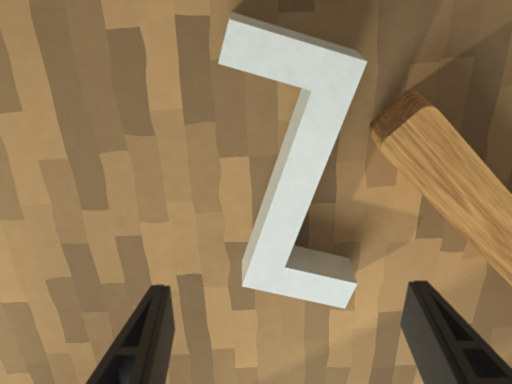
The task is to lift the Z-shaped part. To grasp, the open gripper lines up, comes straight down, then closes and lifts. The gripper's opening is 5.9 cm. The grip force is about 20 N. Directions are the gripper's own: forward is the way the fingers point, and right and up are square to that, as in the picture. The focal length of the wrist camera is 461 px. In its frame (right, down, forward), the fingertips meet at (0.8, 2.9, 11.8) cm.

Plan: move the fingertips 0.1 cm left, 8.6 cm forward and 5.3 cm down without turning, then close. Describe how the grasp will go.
A finger hits the Z-shaped part on the way in.

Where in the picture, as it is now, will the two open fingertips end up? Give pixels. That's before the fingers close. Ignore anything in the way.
(205, 266) and (329, 264)

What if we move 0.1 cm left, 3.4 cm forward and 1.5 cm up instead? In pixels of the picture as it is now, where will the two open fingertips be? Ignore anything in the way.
(181, 193) and (374, 190)

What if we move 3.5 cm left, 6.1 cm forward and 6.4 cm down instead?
(124, 323) and (259, 321)
